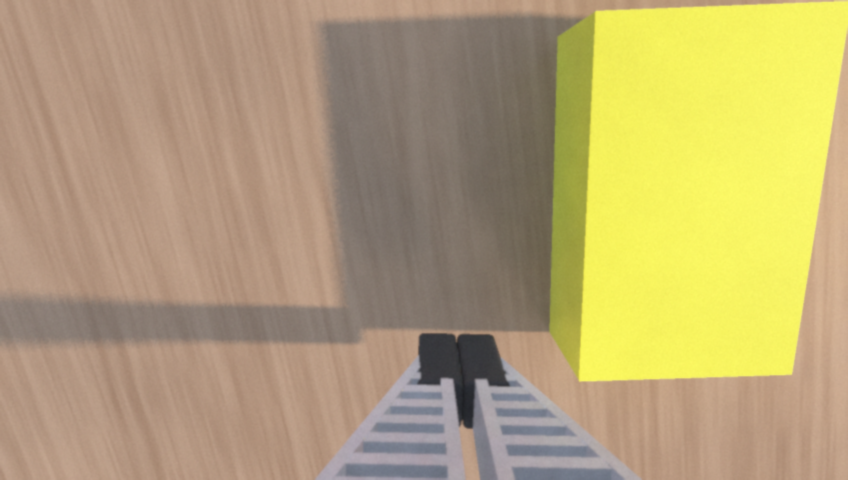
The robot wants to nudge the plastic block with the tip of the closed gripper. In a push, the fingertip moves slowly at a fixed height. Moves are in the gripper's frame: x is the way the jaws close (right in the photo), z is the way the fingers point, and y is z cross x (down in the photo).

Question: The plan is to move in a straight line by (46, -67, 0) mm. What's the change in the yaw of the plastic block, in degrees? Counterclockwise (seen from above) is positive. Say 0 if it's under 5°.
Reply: -17
